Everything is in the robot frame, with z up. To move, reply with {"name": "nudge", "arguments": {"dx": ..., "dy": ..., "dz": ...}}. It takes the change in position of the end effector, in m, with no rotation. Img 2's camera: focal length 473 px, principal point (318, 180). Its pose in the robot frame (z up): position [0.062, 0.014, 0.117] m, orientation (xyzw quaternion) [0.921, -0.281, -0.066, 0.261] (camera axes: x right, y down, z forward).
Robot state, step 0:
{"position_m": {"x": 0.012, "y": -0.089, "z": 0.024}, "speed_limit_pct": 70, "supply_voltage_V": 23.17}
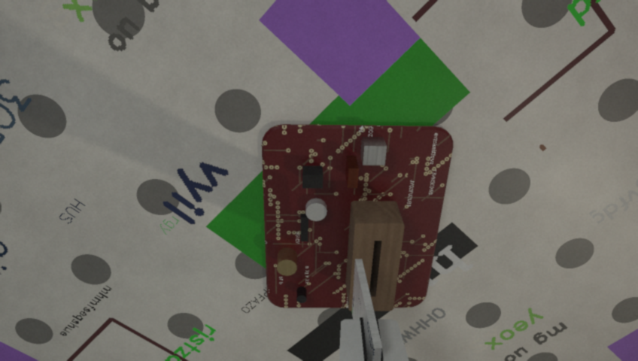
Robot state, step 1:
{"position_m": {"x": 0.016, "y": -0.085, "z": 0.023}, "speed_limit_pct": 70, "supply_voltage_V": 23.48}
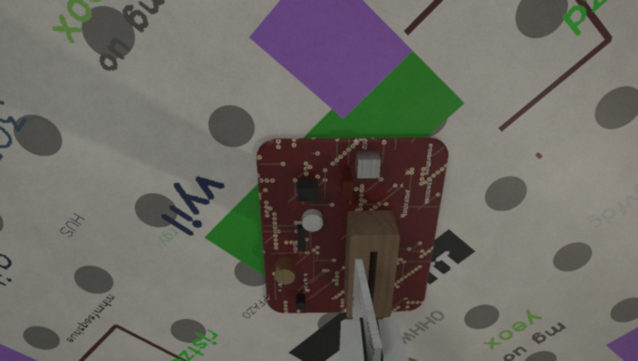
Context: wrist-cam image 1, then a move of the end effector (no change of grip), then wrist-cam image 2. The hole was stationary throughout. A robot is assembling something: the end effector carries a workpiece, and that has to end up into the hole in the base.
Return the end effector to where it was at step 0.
{"name": "nudge", "arguments": {"dx": -0.004, "dy": -0.004, "dz": 0.001}}
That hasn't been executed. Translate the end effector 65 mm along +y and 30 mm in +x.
{"name": "nudge", "arguments": {"dx": 0.030, "dy": 0.065, "dz": 0.000}}
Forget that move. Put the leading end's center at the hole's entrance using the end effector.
{"name": "nudge", "arguments": {"dx": 0.002, "dy": -0.009, "dz": -0.010}}
